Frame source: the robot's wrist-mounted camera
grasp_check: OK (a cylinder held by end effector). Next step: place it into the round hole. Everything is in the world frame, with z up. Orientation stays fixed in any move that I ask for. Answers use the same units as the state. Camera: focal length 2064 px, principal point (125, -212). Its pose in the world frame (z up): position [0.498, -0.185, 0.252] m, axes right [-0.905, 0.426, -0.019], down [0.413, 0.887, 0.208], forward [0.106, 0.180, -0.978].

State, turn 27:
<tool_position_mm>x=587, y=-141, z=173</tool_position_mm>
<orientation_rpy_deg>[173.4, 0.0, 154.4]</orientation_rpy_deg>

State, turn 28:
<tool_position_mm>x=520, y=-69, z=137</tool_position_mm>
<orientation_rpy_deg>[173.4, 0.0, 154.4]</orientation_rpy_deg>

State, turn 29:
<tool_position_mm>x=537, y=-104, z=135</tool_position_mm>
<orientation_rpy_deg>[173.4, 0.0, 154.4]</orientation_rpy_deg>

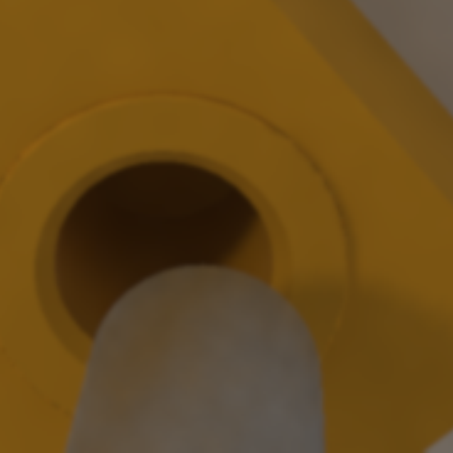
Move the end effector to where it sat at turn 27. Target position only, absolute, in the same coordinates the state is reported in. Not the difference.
x=587, y=-141, z=173

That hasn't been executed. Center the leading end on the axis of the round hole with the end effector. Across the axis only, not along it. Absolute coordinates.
x=539, y=-110, z=135
